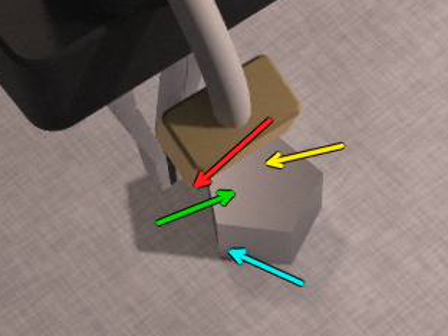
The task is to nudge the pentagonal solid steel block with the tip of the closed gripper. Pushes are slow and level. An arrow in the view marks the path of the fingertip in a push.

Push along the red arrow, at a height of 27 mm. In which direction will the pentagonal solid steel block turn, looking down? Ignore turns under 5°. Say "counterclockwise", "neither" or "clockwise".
counterclockwise
